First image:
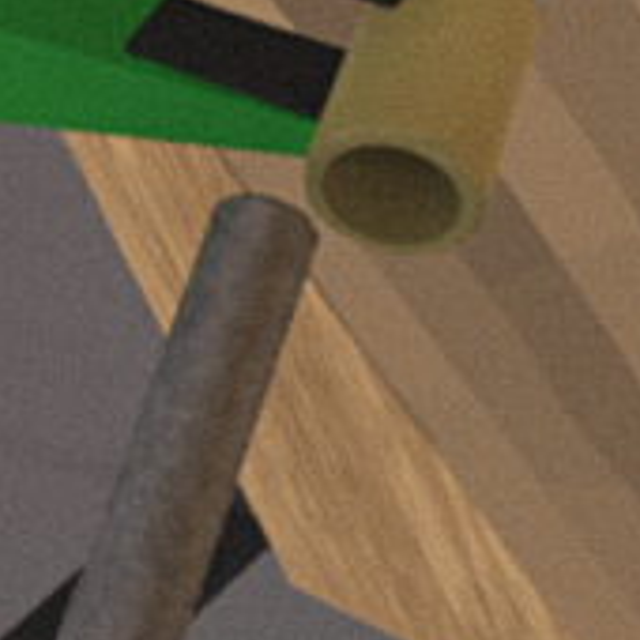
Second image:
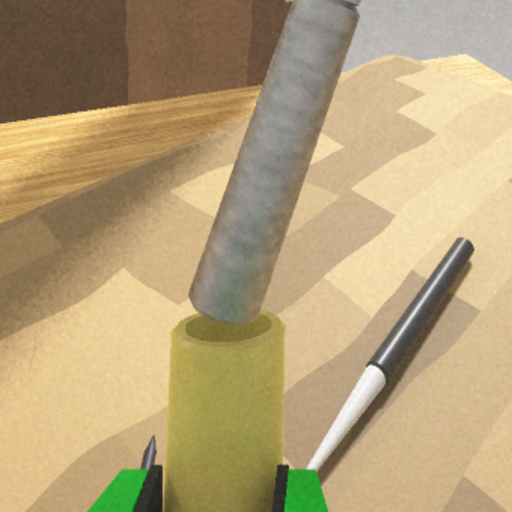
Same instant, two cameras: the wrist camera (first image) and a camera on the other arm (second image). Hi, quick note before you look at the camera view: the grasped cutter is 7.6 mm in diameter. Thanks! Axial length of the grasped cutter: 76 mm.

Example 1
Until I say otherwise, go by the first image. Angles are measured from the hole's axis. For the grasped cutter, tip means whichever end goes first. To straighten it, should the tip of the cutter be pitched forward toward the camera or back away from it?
The tip should be pitched back away from the camera.

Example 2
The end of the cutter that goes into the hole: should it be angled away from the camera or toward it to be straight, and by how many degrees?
Away from the camera, 19°

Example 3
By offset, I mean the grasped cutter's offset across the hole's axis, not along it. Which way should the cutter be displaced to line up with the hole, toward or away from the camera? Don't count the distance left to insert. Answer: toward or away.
toward

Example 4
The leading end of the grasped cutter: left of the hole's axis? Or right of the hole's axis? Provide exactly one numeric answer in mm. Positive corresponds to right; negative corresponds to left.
-7

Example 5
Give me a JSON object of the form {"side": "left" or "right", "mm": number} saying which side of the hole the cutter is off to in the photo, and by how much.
{"side": "left", "mm": 7}
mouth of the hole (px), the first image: (389, 196)
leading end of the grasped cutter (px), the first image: (269, 214)
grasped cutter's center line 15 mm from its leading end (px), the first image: (201, 408)
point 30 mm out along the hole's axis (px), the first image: (267, 544)
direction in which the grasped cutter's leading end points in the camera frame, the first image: [0.36, -0.89, 0.28]
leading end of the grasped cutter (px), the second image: (220, 311)
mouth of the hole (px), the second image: (229, 325)
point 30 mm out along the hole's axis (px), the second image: (236, 58)
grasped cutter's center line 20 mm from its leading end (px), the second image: (286, 123)
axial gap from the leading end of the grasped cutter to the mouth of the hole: 4 mm
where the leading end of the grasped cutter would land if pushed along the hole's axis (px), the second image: (219, 352)
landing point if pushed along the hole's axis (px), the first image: (285, 176)
